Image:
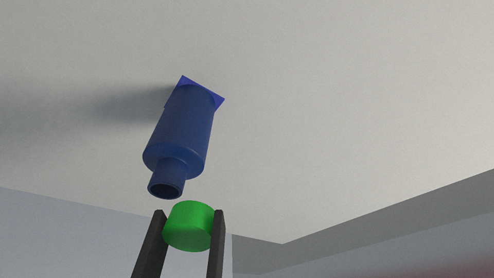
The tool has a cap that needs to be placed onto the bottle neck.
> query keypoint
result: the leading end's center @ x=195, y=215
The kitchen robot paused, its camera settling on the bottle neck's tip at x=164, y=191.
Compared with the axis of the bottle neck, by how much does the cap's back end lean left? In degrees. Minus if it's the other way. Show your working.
Leading end at x=195, y=215
10 mm back along its center line: x=189, y=232
If it were straight, that would be at x=191, y=234
The difference has a component of 2.5 px left
At about 2.0 px/mm, that's 2.5 / 2.0 = 1.2 mm
Its back end leans asin(1.2 / 10) = 7° that way, so its leading end points right
So: +7

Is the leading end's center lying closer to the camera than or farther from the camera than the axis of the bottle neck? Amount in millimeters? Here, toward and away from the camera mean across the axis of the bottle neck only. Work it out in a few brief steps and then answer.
Leading end at x=195, y=215, bottle neck at x=164, y=191
Gap along the axis ≈ 14.5 mm
Pushed straight on, it lands at x=199, y=191
Its miss has a component of 6.1 px closer to the camera
Scale that way ≈ 0.86 px/mm
Offset = 6.1 / 0.86 = 7.1 mm
So: 7.1 mm closer

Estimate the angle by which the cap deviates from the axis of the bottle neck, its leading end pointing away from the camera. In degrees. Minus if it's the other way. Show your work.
If it were straight, the cap would be seen about 66° from end-on
It's seen about 57° from end-on
Its back end leans 66 - 57 = 9° closer to the camera, so its leading end points farther from the camera
So: +9

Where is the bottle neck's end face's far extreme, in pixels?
x=163, y=199

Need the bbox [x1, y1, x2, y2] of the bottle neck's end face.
[147, 182, 181, 199]

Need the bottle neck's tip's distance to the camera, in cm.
13.3 cm

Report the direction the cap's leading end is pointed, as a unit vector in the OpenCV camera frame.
[0.07, -0.56, 0.82]

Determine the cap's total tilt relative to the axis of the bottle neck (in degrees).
11
